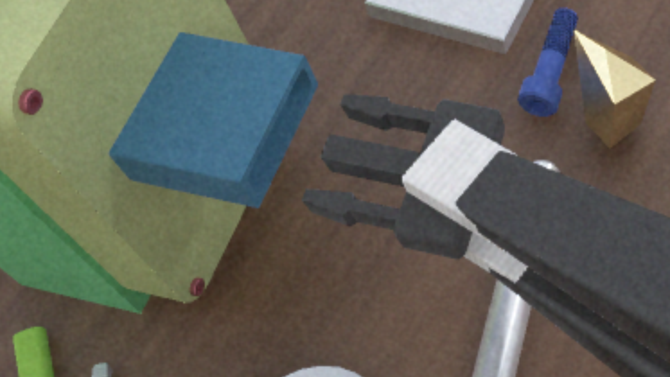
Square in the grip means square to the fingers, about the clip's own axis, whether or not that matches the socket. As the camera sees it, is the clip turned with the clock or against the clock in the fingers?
against
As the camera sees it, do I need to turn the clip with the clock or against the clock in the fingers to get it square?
with
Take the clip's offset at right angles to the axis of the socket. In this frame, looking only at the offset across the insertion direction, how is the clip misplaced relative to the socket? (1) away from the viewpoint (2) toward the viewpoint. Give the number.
1
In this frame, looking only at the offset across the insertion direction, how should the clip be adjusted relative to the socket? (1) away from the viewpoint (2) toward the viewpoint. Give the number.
2
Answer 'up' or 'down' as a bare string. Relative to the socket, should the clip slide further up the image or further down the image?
up
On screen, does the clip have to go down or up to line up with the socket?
Up
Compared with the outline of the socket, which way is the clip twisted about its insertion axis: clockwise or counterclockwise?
It's twisted counterclockwise.
